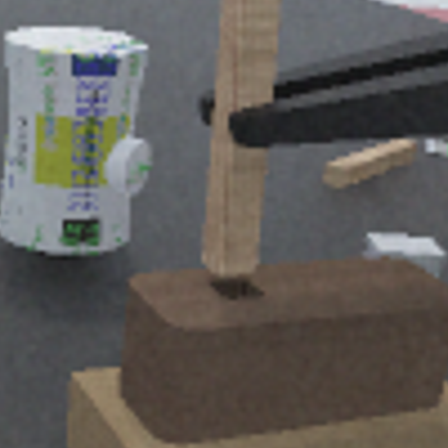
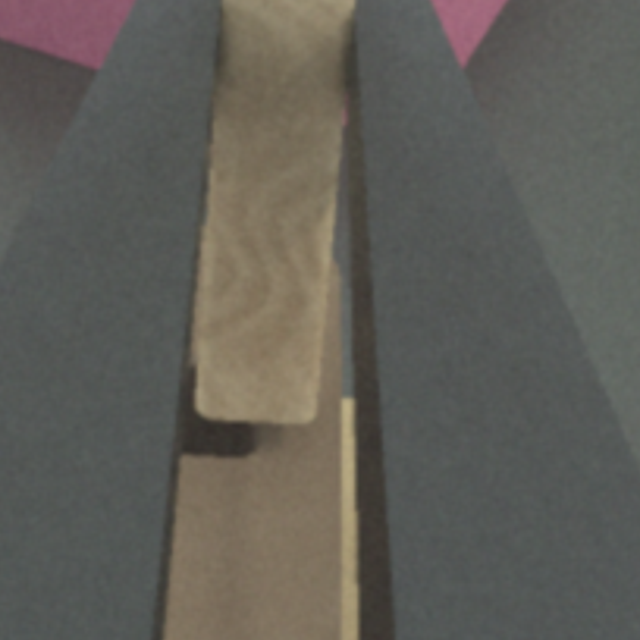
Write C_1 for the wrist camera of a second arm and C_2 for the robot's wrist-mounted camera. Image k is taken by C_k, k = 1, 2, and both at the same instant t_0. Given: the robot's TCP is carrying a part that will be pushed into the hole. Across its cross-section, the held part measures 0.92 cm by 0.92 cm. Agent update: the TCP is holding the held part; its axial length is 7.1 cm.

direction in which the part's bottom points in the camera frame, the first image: [-0.05, 0.88, 0.47]
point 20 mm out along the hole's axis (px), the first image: (248, 197)
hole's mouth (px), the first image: (236, 288)
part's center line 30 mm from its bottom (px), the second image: (282, 53)
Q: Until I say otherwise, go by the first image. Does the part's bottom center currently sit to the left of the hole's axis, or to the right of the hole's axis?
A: left
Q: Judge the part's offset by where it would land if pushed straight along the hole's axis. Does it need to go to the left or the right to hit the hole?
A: right
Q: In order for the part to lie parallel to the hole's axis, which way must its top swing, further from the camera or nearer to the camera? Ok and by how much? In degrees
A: further, 1°
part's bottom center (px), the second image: (257, 379)
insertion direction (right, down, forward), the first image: [-0.09, 0.88, 0.46]
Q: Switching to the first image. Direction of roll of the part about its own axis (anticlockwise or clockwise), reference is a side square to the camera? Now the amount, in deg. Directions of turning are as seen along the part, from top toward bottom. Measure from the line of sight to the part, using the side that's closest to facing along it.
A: Unclear from this view: somewhere between 10° clockwise and 38° anticlockwise. A closer look or another angle would help.
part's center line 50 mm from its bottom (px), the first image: (249, 30)
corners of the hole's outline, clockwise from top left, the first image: (205, 280), (246, 277), (267, 296), (226, 299)
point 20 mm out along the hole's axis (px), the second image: (210, 206)
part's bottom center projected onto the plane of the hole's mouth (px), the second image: (254, 410)
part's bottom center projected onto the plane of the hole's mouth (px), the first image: (226, 280)
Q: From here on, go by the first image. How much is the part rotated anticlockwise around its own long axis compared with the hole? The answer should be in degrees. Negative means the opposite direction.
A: 0
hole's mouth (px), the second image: (199, 407)
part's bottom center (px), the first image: (228, 265)
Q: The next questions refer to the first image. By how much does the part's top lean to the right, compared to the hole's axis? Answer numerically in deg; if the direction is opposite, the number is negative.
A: -2
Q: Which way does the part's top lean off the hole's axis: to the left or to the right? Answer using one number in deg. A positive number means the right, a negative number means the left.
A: -2
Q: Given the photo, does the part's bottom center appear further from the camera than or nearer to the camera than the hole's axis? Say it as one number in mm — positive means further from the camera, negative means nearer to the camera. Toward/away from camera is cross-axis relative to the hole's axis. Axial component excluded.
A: 3.8
